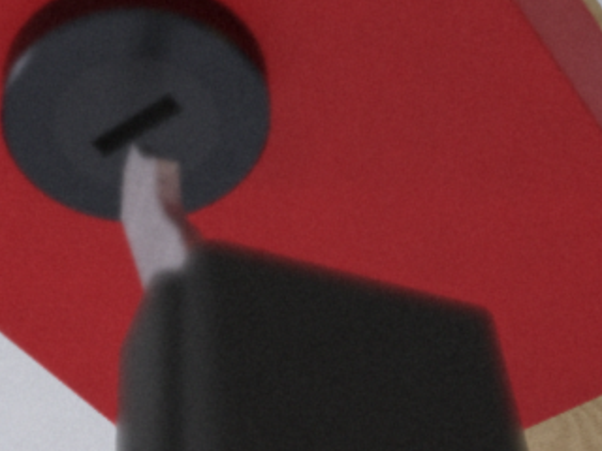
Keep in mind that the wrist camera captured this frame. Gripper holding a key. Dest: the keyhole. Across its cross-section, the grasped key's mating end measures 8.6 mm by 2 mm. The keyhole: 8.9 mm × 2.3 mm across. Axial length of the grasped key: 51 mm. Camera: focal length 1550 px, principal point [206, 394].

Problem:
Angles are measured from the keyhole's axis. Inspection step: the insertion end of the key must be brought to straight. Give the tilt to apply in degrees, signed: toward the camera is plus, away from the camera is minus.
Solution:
7.4°
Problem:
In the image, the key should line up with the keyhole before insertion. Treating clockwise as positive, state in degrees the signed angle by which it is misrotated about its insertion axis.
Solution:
-35.2°
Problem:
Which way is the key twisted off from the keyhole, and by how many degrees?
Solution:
Counterclockwise, 35.2°
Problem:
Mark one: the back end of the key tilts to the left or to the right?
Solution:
right
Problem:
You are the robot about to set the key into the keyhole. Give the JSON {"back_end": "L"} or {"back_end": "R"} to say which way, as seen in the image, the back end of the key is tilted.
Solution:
{"back_end": "R"}
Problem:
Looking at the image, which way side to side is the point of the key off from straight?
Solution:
Left
